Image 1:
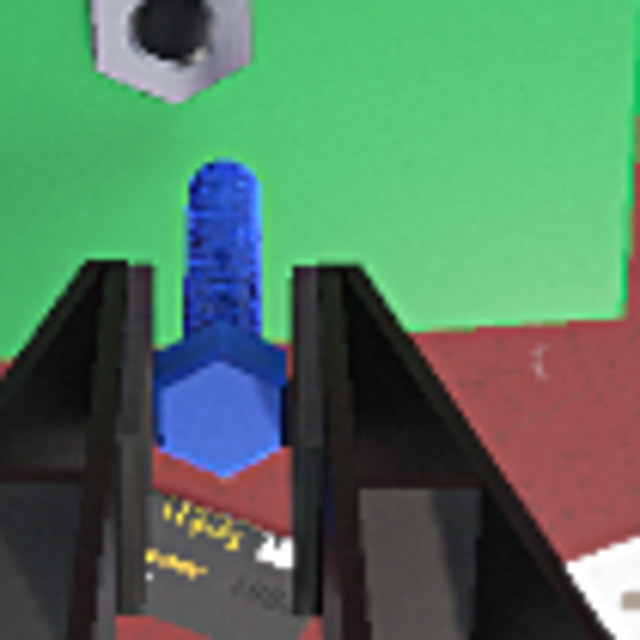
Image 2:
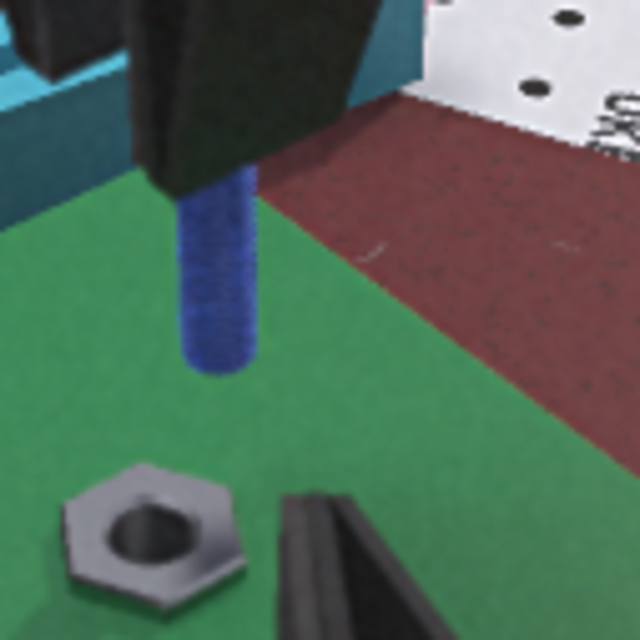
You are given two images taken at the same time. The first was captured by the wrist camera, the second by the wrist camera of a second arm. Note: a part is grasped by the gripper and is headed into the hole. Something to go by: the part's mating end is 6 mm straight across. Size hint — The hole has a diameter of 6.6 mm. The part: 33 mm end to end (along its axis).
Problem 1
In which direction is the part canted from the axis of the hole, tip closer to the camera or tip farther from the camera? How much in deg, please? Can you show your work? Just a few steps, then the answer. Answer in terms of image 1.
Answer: Tip at [223, 189]
30 mm back along its center line: [221, 396]
If it were straight, that would be at [254, 421]
The difference has a component of 27.0 px closer to the camera
At about 11.18 px/mm, that's 27.0 / 11.18 = 2.4 mm
Its rear end leans asin(2.4 / 30) = 5° that way, so its tip points farther from the camera
Answer: 5° farther
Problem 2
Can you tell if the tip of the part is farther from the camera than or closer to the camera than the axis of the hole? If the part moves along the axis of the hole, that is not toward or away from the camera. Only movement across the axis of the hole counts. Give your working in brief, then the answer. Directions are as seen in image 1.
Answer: Image 1: tip at [223, 189], hole at [172, 30]
Image 2: tip at [219, 350], hole at [151, 529]
Let g be the gap along the axis, d the offset away from image 1's camera, and s the offset to the right in image 1
s ≈ 2.6 mm
In image 1 it looks 13.6 mm out along the axis: 0.49 g + 0.87 d - 0.01 s = 13.6
In image 2 it looks 13.4 mm out along the axis: 0.7 g + 0.45 d + 0.55 s = 13.4
Solving: g = 11.0 mm, d = 9.5 mm
Answer: Farther
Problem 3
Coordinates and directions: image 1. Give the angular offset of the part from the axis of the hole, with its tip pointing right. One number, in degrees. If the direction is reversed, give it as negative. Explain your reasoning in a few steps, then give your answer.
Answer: Tip at [223, 189]
30 mm back along its center line: [221, 396]
If it were straight, that would be at [254, 421]
The difference has a component of 29.8 px left
At about 14.21 px/mm, that's 29.8 / 14.21 = 2.1 mm
Its rear end leans asin(2.1 / 30) = 4° that way, so its tip points right
Answer: +4
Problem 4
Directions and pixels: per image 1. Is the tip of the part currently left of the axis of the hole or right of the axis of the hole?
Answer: Right
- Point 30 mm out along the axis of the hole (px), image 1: [194, 229]
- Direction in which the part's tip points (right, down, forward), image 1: [0.01, -0.39, 0.92]
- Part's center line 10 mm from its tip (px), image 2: [216, 257]
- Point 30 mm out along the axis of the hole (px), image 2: [141, 220]
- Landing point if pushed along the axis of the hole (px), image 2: [219, 454]
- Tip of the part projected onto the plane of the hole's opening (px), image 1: [214, 120]
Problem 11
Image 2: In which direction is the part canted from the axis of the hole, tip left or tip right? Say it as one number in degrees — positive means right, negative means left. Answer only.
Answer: +1
